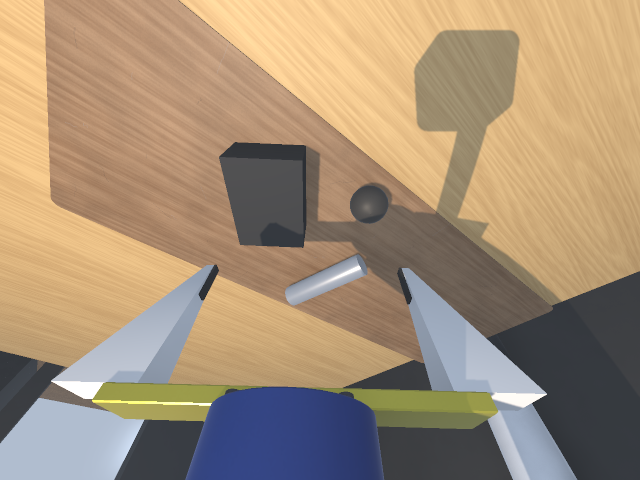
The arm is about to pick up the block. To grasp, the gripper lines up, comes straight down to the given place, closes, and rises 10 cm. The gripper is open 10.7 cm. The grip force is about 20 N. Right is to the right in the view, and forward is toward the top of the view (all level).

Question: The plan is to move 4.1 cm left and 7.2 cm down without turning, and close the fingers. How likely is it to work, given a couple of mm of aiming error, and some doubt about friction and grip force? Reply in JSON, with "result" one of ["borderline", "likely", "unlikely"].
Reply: {"result": "borderline"}
